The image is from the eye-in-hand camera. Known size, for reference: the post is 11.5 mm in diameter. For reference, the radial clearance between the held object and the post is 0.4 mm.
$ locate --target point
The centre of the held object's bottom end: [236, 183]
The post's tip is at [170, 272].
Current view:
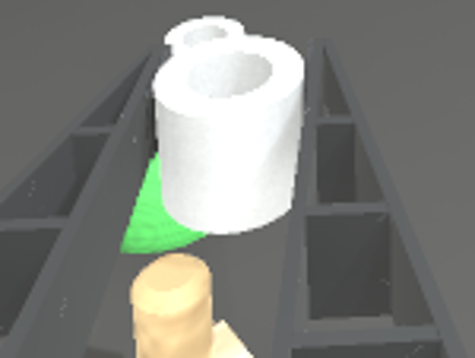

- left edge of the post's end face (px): [144, 277]
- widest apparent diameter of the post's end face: 53 px
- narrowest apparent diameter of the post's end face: 35 px
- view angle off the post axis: 50°
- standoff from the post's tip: 0.0138 m
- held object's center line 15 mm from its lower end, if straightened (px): [231, 92]
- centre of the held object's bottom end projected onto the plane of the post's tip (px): [241, 262]
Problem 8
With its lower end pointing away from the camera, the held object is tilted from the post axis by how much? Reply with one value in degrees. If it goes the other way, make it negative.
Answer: 0
